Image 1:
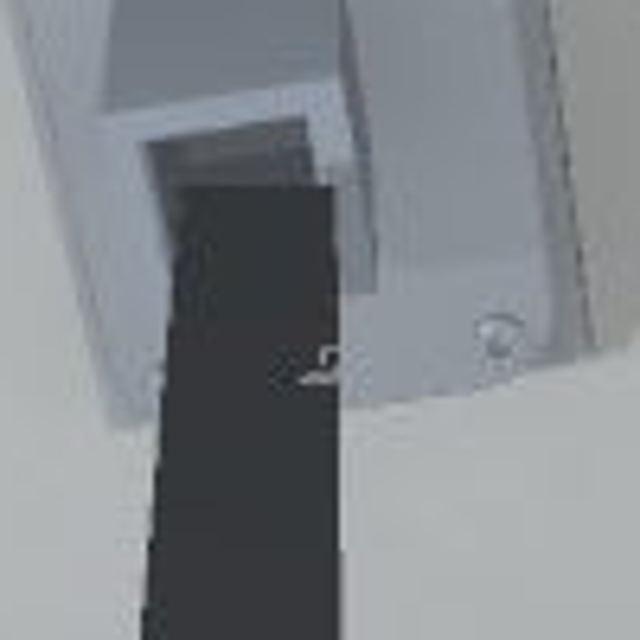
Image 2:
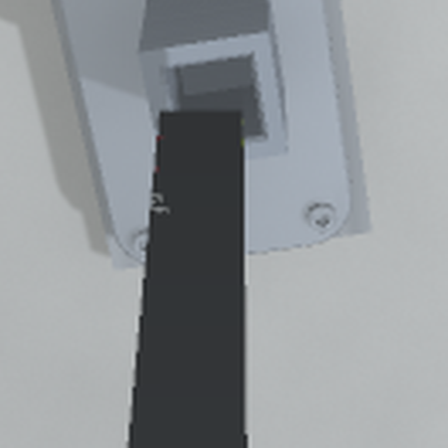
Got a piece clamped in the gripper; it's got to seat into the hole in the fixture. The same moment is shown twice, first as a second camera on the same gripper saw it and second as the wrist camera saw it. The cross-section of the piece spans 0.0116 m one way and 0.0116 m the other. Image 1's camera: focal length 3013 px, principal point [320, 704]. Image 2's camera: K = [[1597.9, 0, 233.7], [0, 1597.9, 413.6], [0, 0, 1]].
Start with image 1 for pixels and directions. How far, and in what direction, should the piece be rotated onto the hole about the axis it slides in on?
10 degrees counterclockwise
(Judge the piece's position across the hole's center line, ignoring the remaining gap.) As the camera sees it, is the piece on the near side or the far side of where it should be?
the near side
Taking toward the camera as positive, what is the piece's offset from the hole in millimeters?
1.9 mm
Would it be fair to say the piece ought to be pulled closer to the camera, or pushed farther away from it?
pushed
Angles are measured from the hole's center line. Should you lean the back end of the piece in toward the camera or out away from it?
away
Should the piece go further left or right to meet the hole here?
left
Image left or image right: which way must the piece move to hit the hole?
Image left
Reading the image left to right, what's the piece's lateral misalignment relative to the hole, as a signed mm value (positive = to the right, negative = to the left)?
+1.5 mm
